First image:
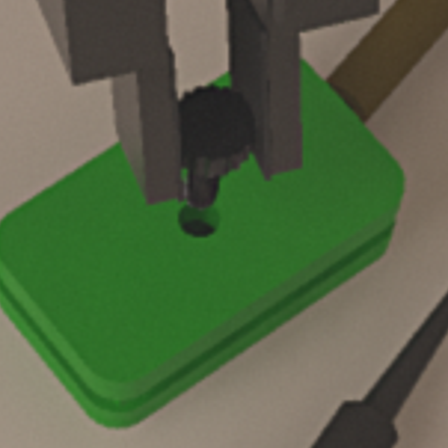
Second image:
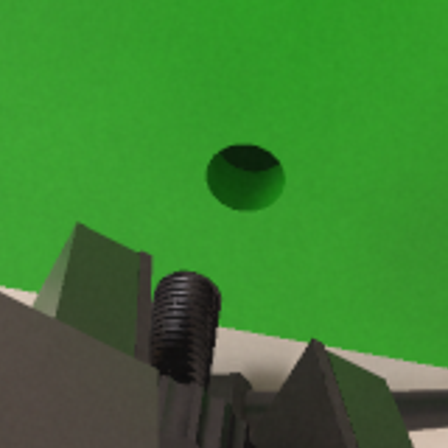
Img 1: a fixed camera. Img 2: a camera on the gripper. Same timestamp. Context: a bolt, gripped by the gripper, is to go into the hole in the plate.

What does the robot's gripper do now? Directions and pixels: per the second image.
Move the bolt 2.8 mm to the right and 2.8 mm toward the viewer. Then slide it straight in.
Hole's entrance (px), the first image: [199, 218]
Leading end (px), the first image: [200, 194]
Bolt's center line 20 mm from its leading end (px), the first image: [210, 133]
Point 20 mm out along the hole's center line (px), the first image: [205, 162]
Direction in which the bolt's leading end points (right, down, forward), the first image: [-0.04, 0.41, 0.91]
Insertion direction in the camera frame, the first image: [-0.01, 0.41, 0.91]
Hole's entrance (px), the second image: [245, 178]
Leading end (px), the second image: [187, 296]
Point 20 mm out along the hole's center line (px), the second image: [219, 306]
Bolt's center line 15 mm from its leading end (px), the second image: [165, 417]
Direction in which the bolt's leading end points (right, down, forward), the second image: [0.14, -0.59, 0.79]
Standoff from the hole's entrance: 15.9 mm
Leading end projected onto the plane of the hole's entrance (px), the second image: [211, 196]
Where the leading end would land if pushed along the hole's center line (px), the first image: [195, 238]
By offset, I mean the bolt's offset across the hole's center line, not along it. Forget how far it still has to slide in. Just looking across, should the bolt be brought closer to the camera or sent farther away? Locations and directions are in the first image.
farther away
